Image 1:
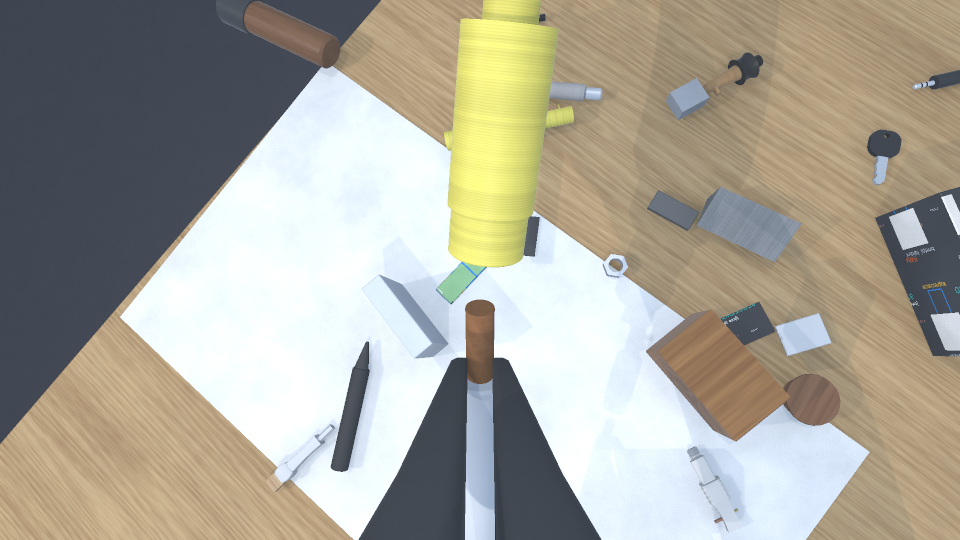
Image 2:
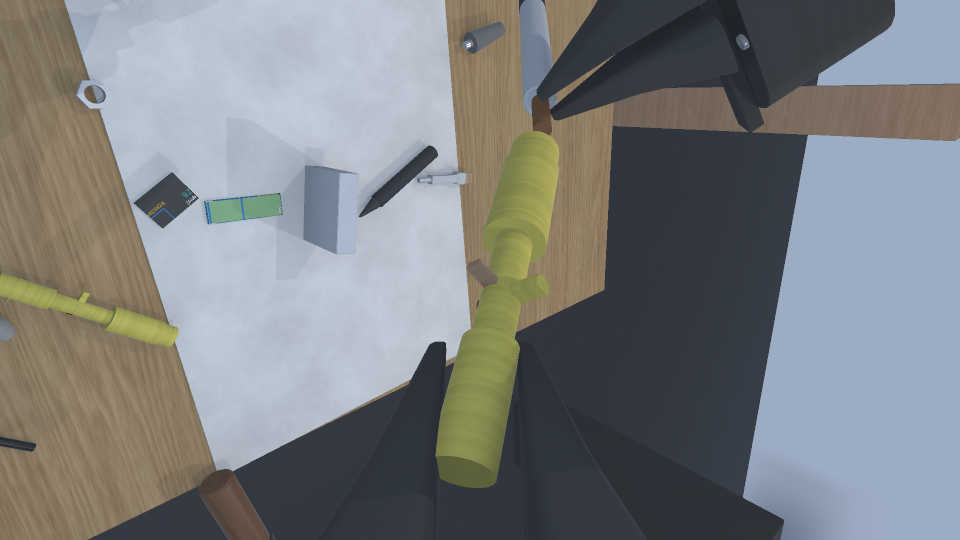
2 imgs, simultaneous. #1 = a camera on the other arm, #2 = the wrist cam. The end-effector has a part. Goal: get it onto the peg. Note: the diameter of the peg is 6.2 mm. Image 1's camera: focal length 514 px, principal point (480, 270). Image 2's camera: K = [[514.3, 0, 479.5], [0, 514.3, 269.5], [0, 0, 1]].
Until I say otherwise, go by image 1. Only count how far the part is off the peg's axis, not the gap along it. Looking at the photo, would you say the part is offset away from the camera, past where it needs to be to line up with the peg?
Yes

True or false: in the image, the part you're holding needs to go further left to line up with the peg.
True

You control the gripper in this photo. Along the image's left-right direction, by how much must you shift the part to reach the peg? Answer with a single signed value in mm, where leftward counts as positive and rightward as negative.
+1 mm

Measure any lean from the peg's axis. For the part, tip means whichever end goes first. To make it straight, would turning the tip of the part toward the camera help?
No

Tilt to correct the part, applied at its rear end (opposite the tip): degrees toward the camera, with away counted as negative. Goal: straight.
7.7°

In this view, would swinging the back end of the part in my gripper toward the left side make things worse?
No

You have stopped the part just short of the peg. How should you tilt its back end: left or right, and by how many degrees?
Left, 5.4°

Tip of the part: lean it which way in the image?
Right
